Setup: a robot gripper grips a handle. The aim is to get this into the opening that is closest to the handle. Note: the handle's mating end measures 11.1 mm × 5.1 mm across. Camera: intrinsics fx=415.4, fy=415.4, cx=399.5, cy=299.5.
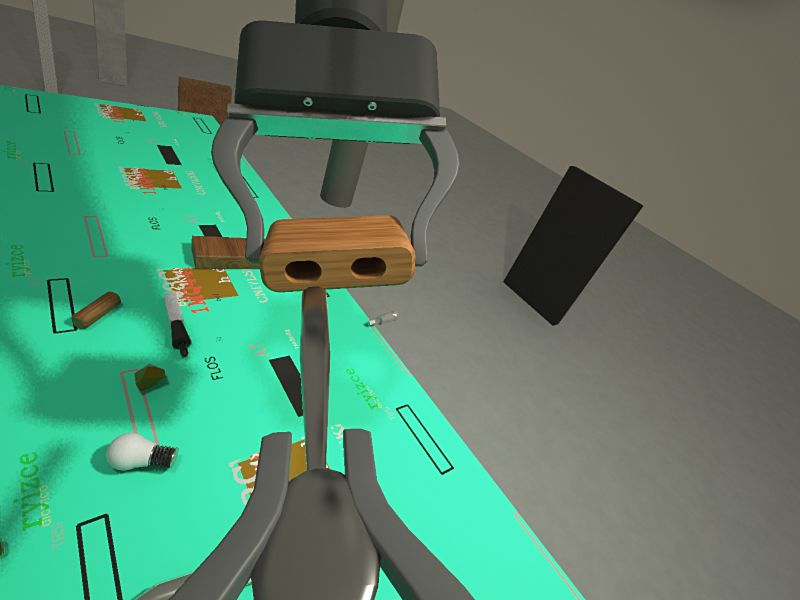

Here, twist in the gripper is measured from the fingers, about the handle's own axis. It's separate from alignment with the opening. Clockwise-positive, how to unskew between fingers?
+5°

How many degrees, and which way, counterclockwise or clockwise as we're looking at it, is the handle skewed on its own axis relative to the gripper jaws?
5 degrees counterclockwise

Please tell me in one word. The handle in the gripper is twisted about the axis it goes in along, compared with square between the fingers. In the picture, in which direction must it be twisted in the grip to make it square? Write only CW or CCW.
CW

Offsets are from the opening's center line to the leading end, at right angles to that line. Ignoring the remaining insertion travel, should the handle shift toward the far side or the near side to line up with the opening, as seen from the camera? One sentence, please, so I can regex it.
It should shift toward the near side.

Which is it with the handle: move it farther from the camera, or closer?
Move it closer to the camera, 2 mm.

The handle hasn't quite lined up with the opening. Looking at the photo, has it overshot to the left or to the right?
It has overshot to the right.

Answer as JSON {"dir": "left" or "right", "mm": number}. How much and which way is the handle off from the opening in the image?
{"dir": "right", "mm": 6}
